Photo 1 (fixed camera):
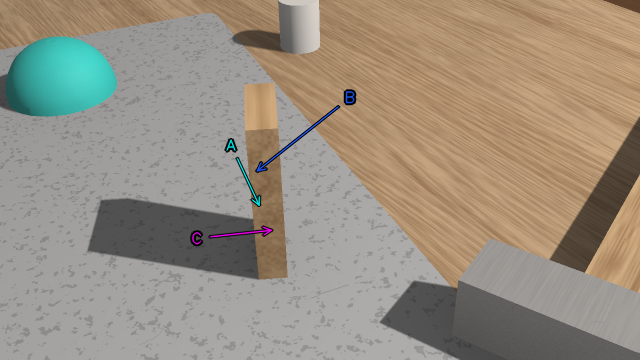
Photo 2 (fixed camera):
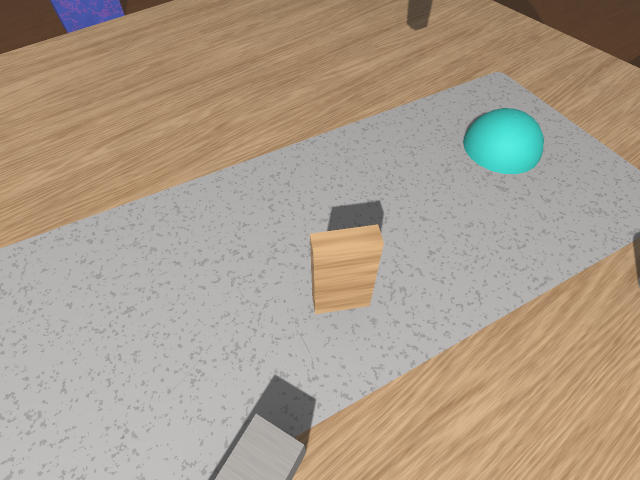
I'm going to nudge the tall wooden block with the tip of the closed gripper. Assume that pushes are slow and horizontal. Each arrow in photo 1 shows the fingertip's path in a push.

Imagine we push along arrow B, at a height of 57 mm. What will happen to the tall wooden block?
It starts to tip over.
